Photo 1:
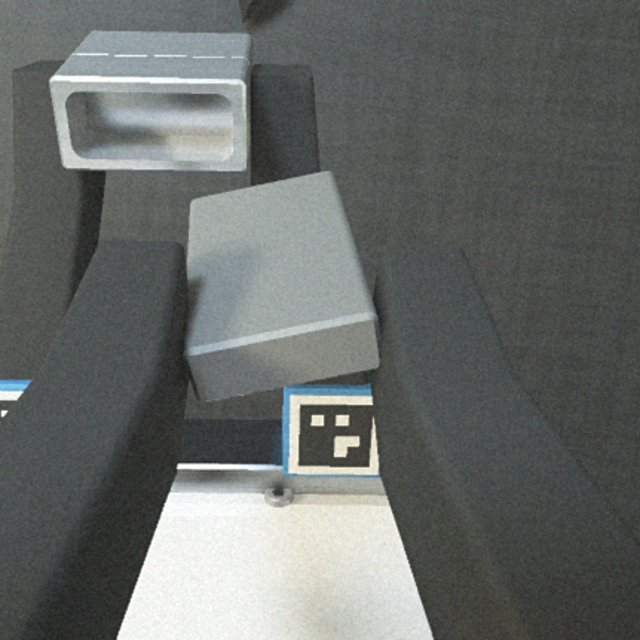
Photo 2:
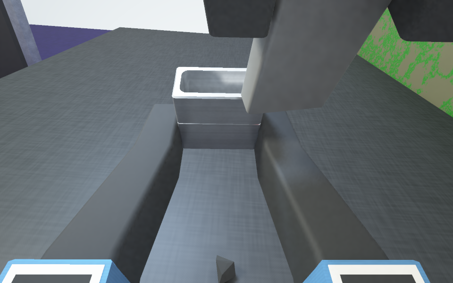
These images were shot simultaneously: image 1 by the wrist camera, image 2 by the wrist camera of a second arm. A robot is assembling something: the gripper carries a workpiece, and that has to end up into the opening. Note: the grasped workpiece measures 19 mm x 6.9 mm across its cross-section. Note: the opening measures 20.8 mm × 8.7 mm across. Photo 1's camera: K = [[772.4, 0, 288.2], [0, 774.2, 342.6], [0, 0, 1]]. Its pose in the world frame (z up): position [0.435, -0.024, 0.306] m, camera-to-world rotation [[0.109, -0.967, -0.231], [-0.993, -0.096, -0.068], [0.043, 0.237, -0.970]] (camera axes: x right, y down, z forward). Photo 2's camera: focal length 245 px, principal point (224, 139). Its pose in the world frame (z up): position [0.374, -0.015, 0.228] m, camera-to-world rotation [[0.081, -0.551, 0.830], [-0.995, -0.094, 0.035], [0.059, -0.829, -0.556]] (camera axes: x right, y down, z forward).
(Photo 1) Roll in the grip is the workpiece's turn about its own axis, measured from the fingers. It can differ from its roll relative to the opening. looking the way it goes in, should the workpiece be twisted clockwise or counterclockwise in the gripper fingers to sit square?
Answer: clockwise
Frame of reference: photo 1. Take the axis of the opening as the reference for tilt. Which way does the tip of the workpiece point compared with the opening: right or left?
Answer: Left
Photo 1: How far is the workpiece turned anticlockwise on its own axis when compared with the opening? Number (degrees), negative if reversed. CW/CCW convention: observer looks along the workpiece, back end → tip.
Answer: 12
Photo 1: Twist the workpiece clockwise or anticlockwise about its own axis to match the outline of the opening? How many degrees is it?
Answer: clockwise, 12 deg
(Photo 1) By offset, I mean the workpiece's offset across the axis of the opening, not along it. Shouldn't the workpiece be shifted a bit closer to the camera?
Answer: Yes
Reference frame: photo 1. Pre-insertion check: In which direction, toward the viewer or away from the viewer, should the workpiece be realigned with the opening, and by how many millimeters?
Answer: Toward the viewer, 5.7 mm
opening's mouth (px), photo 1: (150, 127)
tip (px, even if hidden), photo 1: (265, 207)
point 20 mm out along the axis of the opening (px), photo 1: (123, 192)
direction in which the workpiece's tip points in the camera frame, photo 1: [-0.08, -0.59, 0.81]
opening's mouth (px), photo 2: (219, 81)
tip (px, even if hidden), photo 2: (281, 101)
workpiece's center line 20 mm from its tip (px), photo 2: (316, 20)
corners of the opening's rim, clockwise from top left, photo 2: (182, 69), (257, 71), (260, 93), (178, 92)
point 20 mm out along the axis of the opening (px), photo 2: (220, 4)
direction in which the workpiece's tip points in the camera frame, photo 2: [-0.10, 0.56, 0.82]
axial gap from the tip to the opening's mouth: 2.7 mm
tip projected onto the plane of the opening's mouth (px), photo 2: (279, 108)
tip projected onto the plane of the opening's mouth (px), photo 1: (266, 198)
